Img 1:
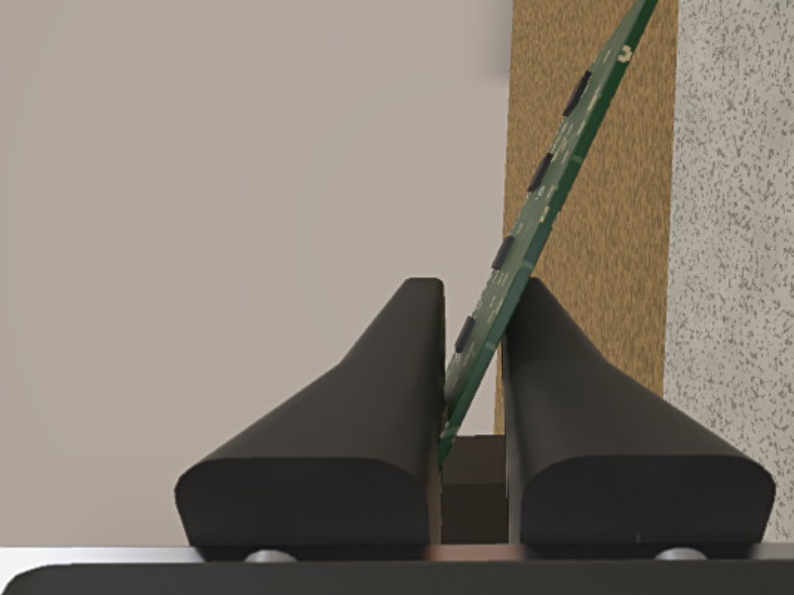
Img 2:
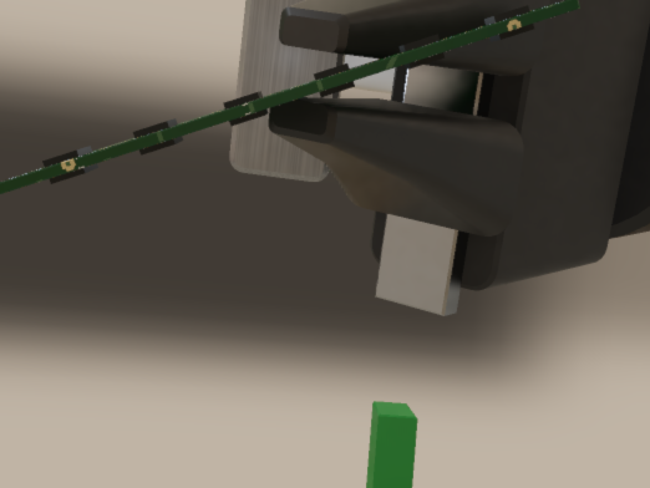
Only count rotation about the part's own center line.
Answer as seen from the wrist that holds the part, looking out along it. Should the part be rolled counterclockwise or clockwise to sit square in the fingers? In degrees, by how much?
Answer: Counterclockwise, 25.6°
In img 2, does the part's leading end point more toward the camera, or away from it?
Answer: Toward
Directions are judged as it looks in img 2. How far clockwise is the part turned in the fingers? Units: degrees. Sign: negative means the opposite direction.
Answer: -25.6
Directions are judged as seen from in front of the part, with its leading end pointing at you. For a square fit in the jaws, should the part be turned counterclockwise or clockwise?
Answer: Clockwise
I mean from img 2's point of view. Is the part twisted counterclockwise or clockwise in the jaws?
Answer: Counterclockwise
